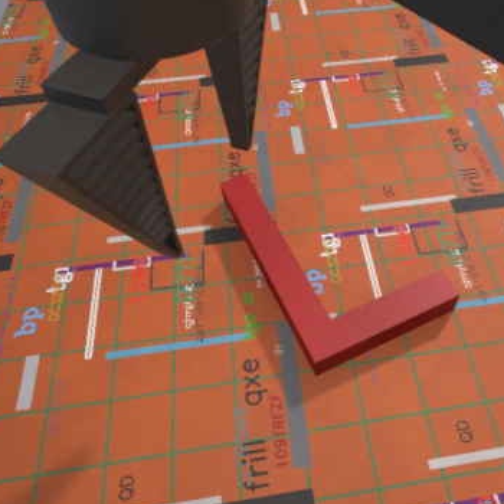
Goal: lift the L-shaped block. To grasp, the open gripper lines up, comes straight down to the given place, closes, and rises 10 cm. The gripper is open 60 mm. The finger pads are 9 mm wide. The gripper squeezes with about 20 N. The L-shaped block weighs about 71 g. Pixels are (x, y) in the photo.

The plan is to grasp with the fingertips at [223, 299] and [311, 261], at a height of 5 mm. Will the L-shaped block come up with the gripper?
Yes.
